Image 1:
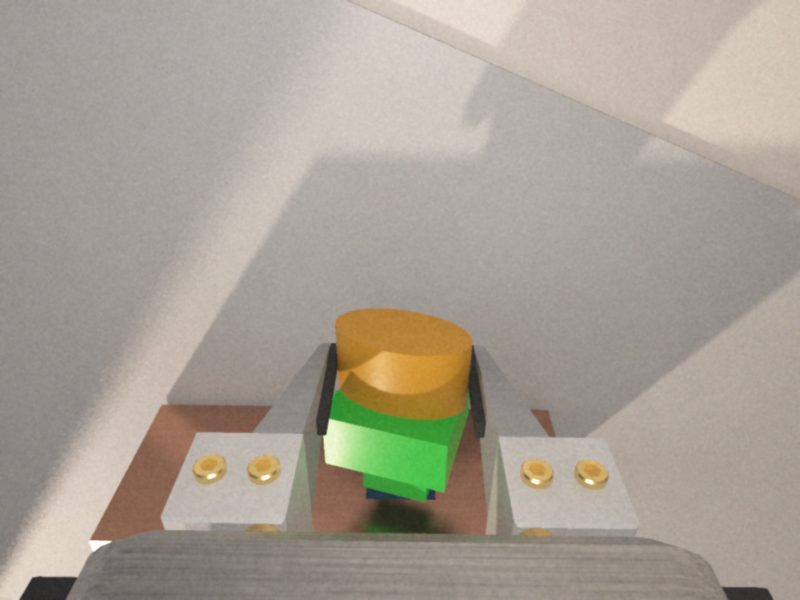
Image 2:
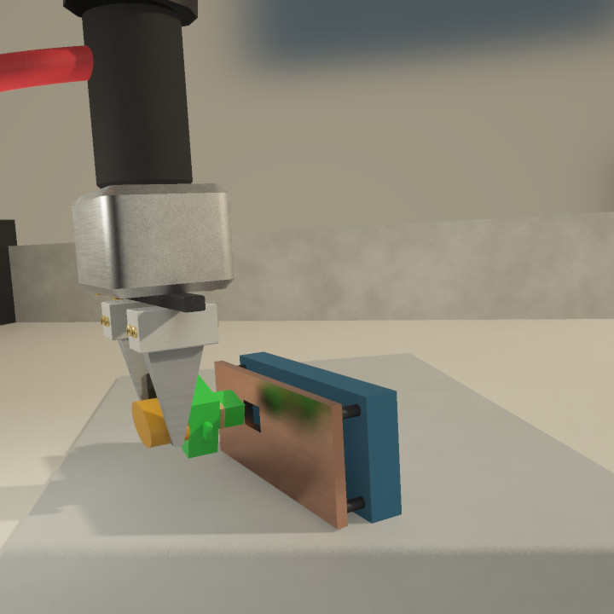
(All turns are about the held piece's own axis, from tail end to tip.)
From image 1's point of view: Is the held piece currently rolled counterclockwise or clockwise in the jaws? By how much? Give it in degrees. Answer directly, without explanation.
Clockwise, 17°

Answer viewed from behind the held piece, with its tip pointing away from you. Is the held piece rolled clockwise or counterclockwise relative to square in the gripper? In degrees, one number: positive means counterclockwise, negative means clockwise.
-17

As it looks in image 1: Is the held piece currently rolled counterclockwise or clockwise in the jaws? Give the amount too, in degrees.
Clockwise, 17°

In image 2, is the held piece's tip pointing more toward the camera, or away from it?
Away

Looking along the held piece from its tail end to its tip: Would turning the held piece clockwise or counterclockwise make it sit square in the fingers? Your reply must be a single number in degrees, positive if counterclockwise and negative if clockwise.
17
